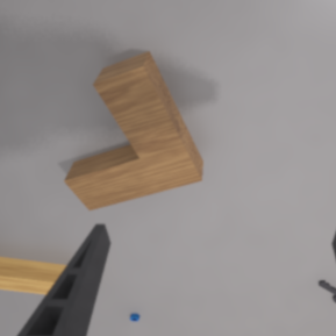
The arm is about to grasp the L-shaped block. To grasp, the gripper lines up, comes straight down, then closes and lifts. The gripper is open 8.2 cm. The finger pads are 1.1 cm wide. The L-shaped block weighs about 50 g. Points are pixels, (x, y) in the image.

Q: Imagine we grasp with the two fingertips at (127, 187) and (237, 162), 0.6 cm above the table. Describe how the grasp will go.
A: A finger hits the L-shaped block on the way in.
